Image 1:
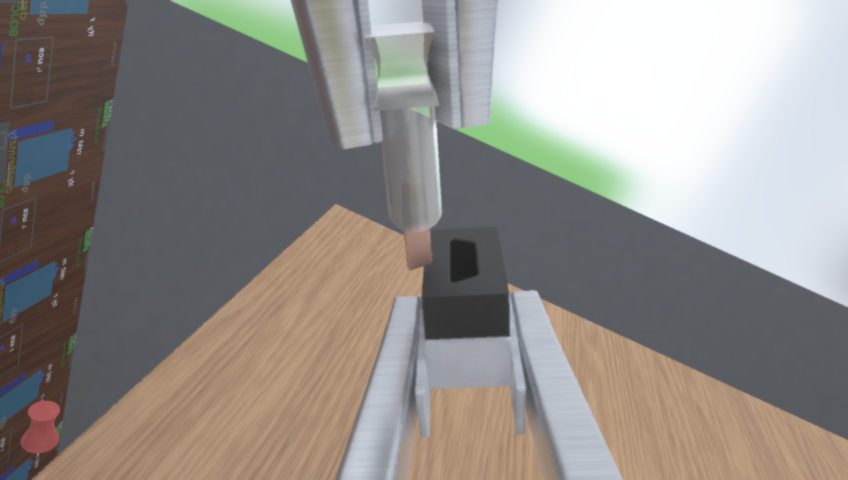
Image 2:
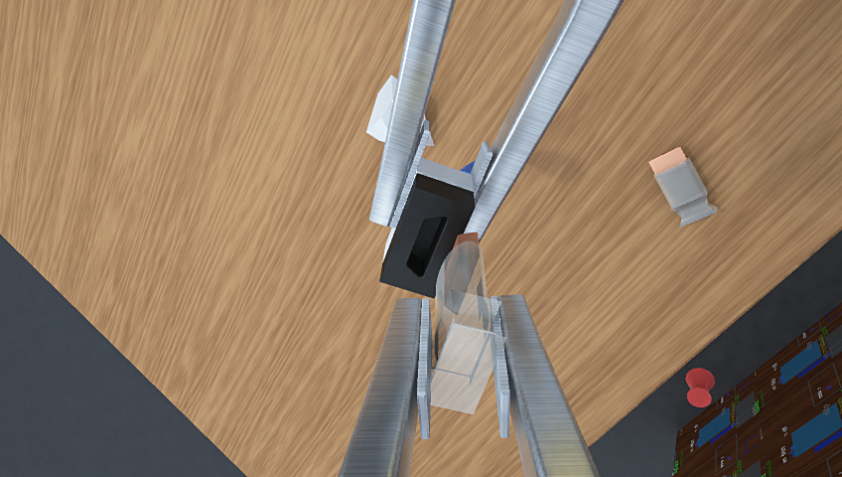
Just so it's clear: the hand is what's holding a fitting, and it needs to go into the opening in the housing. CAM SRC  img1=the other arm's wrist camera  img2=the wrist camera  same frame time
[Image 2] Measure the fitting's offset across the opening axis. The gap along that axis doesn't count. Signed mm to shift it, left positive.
10.1 mm

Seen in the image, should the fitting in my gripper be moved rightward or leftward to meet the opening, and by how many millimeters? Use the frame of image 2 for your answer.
Leftward, 10.1 mm

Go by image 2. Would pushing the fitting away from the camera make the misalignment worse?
Yes

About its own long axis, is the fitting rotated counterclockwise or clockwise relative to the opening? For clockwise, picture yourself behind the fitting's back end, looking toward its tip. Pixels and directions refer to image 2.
counterclockwise

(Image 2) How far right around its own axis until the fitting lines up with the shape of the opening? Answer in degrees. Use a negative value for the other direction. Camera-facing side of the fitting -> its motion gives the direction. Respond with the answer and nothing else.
+4.5

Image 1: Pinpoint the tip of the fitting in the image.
(418, 249)

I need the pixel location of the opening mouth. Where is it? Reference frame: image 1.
(463, 258)

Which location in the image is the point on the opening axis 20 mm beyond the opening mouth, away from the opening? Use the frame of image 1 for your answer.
(458, 178)

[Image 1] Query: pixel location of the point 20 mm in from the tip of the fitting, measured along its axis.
(411, 167)

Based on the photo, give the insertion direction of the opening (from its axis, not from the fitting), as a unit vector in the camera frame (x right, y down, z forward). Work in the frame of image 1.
[0.08, 0.91, 0.42]

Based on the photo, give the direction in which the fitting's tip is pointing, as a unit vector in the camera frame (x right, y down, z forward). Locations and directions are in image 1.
[0.08, 0.91, 0.42]

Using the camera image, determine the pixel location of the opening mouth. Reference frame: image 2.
(425, 246)

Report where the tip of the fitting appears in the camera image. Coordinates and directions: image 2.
(458, 259)

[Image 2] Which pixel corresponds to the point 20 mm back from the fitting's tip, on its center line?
(459, 297)

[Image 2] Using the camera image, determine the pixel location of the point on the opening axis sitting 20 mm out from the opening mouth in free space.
(423, 282)

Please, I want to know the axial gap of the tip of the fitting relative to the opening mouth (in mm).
3.6

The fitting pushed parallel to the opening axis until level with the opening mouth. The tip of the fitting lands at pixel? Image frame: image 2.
(458, 253)

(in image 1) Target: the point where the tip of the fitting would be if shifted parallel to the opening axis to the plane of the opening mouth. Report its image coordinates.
(419, 262)
